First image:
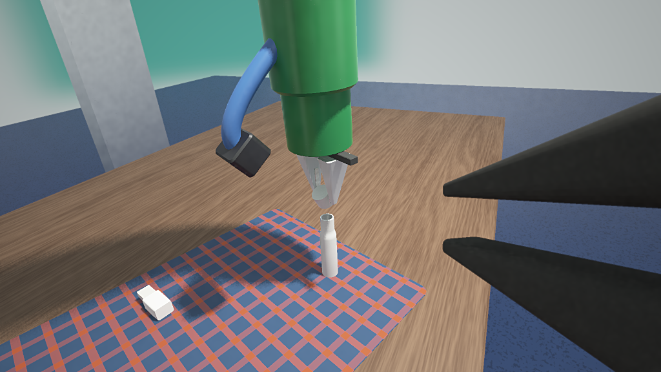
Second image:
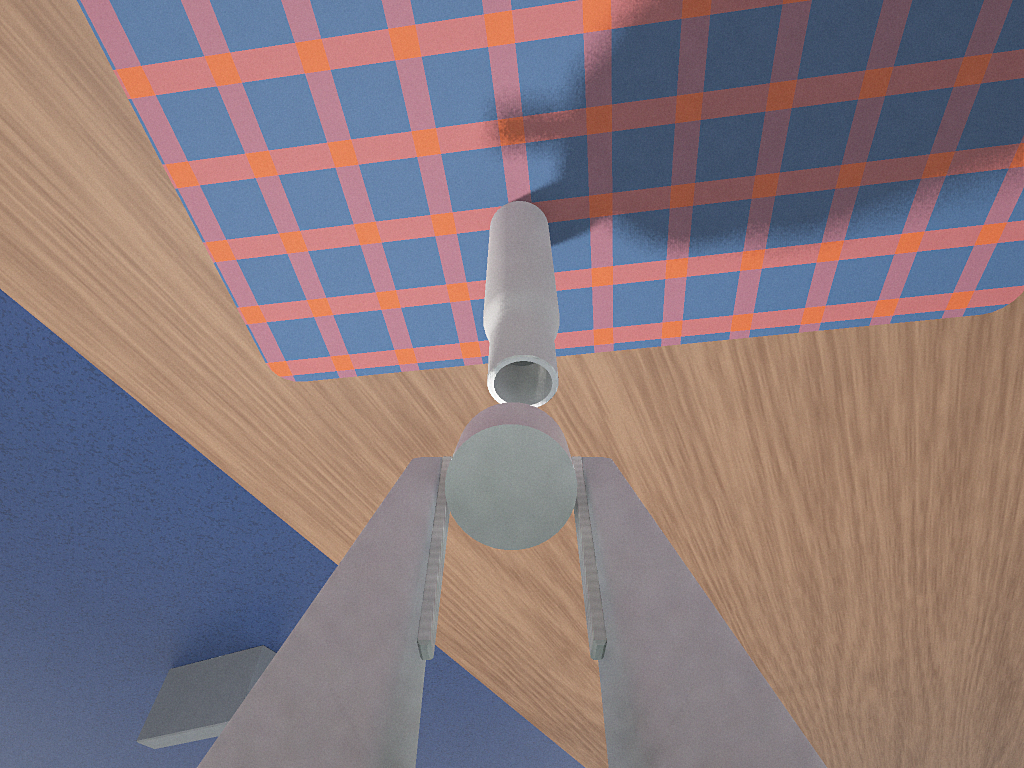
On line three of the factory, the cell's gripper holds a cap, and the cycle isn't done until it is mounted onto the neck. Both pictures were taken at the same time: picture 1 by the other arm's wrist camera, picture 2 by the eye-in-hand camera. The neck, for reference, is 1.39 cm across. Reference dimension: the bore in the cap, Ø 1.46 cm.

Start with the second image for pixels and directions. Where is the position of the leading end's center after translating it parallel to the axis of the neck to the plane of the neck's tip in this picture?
[512, 382]
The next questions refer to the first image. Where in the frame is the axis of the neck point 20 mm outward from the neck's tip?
[325, 199]
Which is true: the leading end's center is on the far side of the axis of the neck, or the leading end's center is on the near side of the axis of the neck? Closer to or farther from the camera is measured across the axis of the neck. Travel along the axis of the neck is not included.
Near side
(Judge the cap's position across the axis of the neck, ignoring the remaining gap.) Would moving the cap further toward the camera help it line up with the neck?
No
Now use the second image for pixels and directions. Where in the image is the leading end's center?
[512, 456]
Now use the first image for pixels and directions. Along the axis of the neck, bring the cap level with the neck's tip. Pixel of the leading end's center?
[327, 217]
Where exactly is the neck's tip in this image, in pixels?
[326, 217]
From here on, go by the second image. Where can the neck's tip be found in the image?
[523, 384]
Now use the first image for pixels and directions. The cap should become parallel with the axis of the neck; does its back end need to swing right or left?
Right
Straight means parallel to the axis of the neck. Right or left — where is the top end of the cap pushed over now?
It is pushed over to the left.
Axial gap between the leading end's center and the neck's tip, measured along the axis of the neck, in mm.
19.2 mm
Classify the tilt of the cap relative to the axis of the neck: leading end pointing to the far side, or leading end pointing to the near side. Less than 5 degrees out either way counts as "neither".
Far side
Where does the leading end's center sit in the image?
[326, 201]
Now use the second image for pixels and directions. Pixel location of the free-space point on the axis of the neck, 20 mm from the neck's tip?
[524, 461]
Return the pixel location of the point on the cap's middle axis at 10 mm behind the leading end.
[511, 476]
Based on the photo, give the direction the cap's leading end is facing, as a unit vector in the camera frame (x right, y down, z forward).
[0.02, -0.18, 0.98]
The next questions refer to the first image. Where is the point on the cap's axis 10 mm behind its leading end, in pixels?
[322, 195]
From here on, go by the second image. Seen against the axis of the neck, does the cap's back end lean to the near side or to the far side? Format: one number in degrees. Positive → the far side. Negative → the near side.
-29.6
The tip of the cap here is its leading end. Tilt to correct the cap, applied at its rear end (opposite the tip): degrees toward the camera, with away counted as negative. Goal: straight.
-29.6°
